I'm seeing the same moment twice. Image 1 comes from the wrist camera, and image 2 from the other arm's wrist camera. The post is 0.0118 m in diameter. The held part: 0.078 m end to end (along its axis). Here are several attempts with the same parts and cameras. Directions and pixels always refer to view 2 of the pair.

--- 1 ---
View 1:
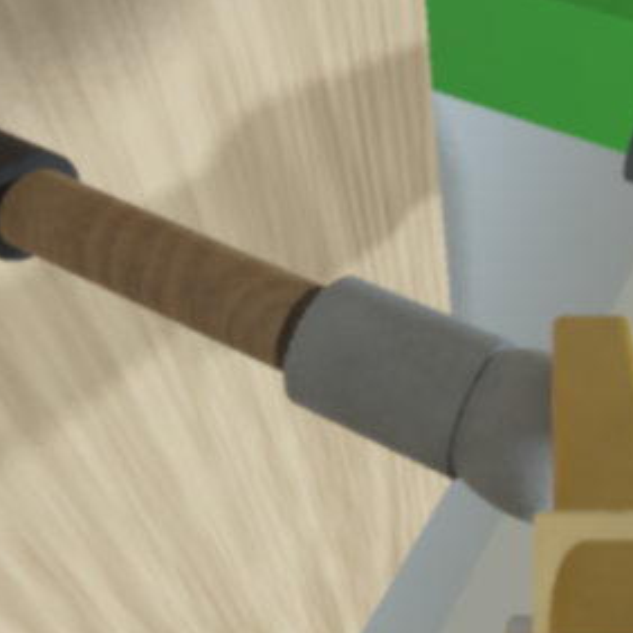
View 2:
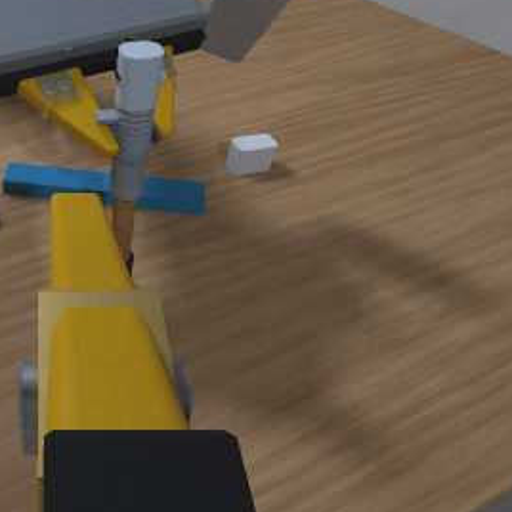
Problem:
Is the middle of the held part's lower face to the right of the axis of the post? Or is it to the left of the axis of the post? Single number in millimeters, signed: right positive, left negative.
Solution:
0

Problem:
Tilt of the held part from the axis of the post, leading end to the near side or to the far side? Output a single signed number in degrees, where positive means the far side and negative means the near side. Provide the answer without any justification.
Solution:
0
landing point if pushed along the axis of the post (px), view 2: [125, 194]
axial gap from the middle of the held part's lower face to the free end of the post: 3 mm

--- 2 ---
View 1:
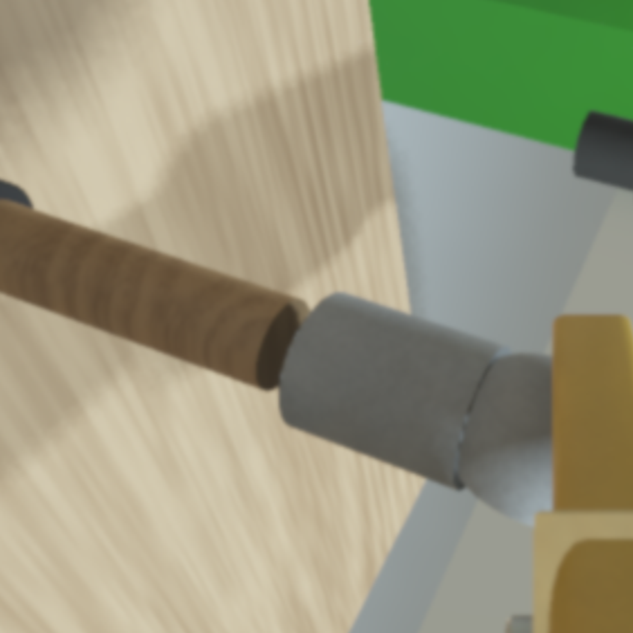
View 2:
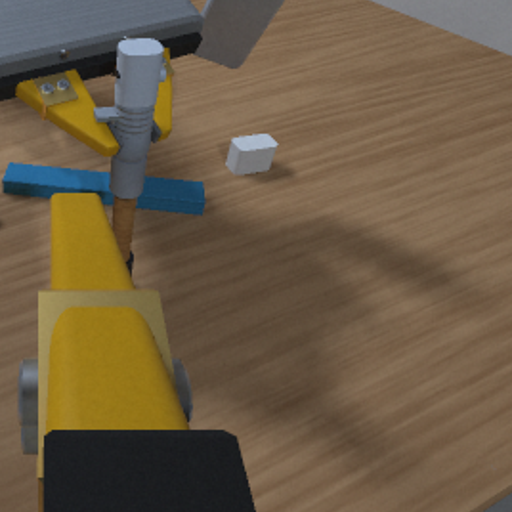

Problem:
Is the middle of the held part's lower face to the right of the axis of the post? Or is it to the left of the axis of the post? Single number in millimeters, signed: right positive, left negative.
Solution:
0

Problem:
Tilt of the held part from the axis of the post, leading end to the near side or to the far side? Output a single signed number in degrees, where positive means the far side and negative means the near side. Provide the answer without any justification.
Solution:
0
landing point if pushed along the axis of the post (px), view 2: [125, 194]
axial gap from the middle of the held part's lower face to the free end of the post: 5 mm

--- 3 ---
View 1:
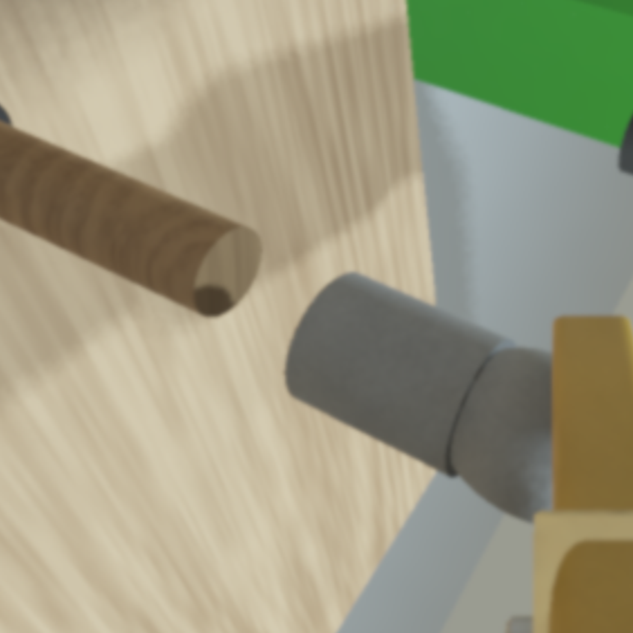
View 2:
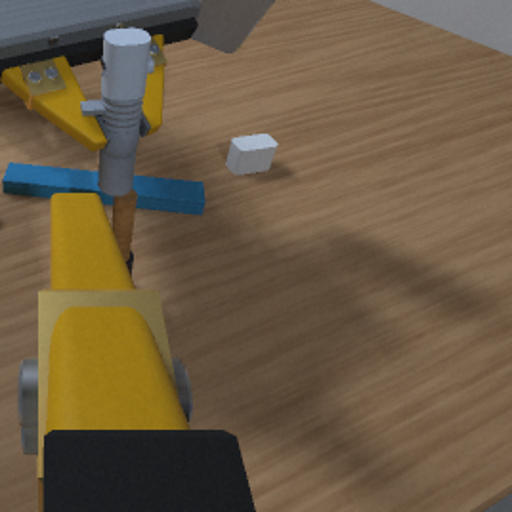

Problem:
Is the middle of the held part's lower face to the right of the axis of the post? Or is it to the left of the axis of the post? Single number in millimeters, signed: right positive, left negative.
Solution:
-6

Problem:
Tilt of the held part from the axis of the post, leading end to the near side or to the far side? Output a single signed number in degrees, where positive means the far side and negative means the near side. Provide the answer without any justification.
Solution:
0
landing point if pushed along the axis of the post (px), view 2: [113, 201]
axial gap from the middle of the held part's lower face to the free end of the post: 11 mm

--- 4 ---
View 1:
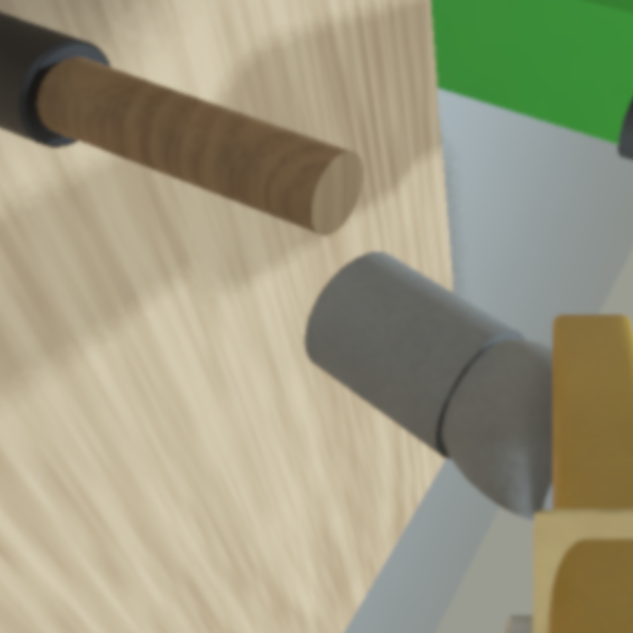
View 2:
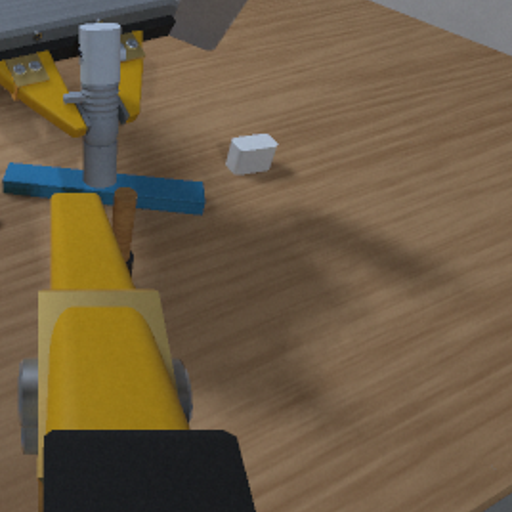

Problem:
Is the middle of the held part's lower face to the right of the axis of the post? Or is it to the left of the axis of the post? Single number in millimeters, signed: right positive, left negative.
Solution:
-14

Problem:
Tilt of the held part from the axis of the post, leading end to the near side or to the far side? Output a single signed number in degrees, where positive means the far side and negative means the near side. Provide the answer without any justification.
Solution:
-12
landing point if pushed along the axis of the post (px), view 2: [99, 189]
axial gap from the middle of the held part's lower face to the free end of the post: 7 mm

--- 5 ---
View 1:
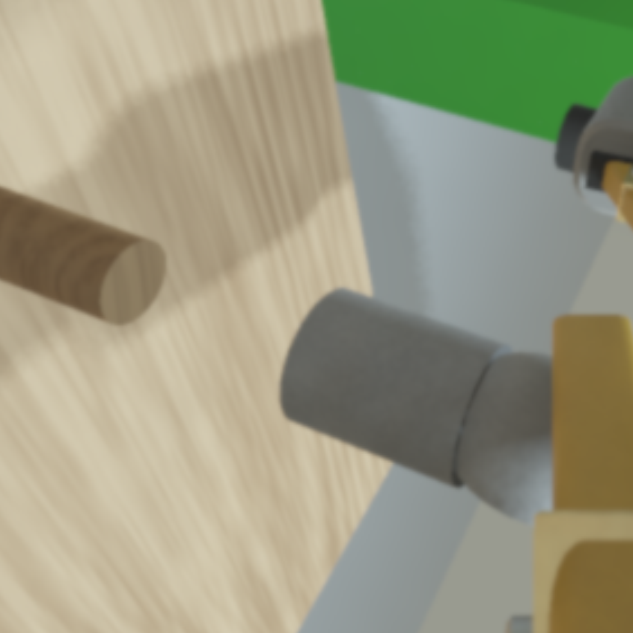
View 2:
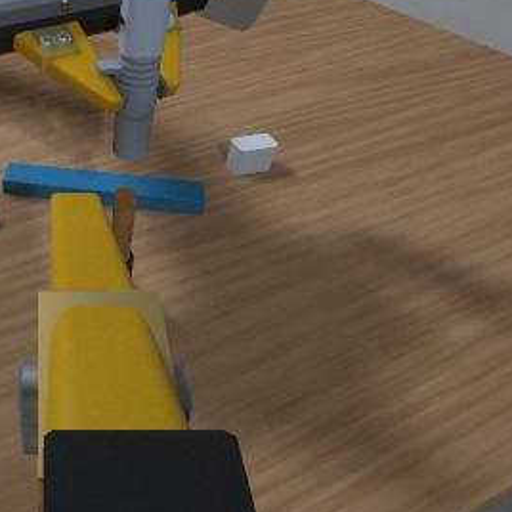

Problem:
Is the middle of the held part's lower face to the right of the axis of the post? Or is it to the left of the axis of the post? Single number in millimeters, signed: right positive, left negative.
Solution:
0

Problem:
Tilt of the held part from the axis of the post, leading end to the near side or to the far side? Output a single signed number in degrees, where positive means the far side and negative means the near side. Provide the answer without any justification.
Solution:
0
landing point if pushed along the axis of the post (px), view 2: [125, 194]
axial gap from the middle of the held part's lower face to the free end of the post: 28 mm

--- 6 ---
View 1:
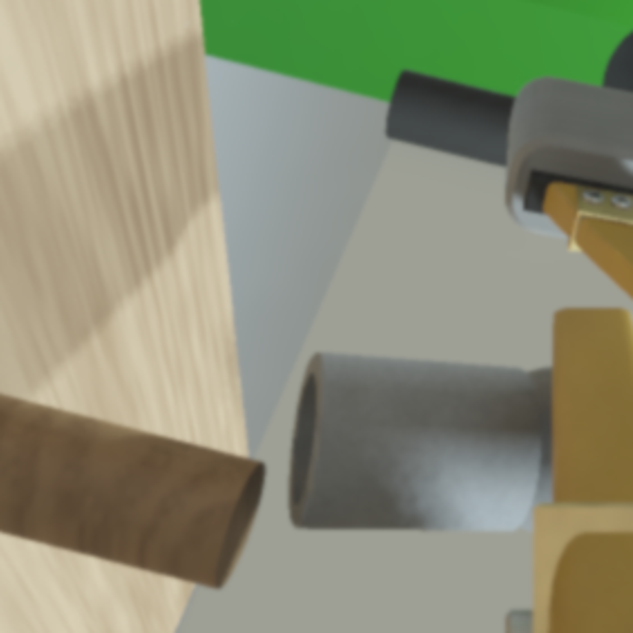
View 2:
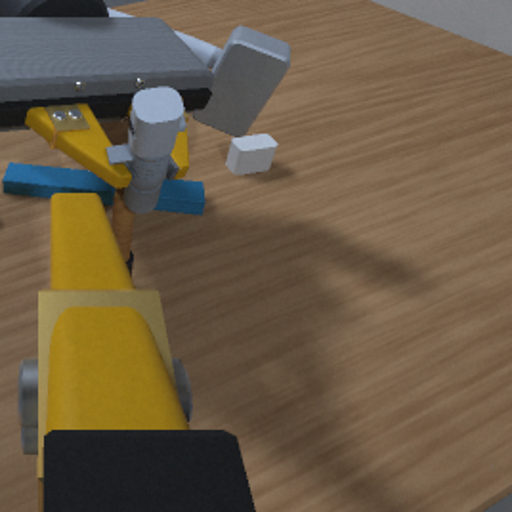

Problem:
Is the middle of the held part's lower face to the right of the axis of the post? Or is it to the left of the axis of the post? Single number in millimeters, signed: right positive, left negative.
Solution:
8

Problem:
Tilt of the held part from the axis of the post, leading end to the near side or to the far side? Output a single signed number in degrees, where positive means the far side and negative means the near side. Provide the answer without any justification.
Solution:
21
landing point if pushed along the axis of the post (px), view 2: [139, 202]
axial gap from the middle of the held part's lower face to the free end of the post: 3 mm
